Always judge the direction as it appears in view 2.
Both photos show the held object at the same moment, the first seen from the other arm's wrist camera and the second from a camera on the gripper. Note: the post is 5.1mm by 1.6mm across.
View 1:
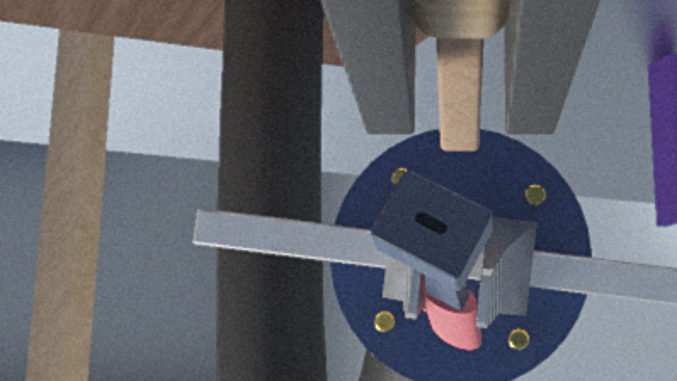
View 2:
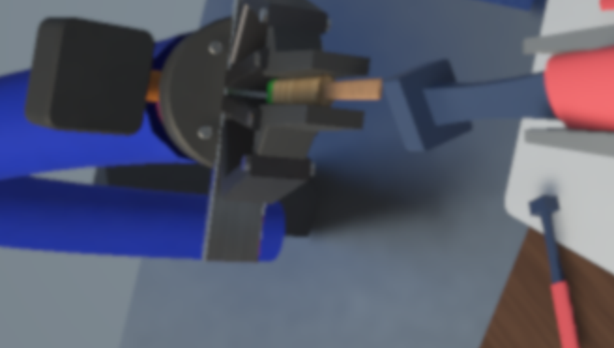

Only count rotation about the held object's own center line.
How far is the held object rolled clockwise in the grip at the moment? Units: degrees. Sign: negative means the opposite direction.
-21
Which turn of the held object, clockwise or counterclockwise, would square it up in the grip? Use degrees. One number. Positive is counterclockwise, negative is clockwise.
-21
